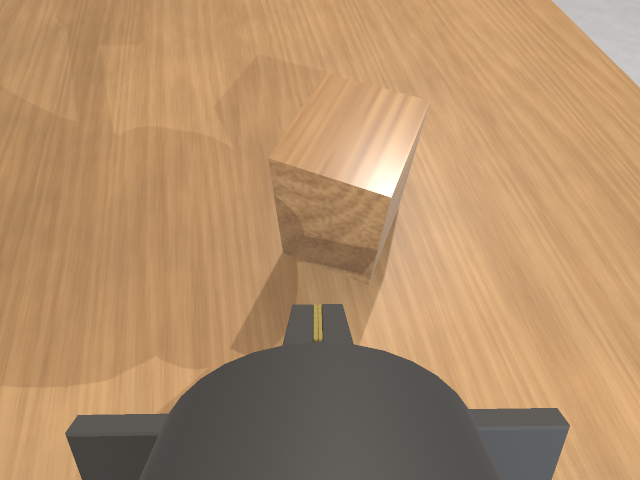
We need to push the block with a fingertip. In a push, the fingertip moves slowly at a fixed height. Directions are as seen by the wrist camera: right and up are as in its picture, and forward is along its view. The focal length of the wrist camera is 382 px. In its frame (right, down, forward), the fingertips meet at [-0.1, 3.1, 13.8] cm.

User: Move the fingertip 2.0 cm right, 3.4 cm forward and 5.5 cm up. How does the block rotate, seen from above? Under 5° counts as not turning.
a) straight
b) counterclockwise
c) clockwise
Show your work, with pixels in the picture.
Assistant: The push goes from [317, 325] to [362, 186].
In the picture, it goes mostly up.
The center of mass is at [348, 185]. Projected to the push's height, it's at [350, 165].
The push's line passes right of the center of mass.
Pushing up, right of the center of mass, turns it counterclockwise.
Answer: b

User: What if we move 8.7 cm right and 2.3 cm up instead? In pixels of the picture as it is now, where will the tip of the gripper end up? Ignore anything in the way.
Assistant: [559, 262]

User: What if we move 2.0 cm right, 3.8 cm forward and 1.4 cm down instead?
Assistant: [362, 337]
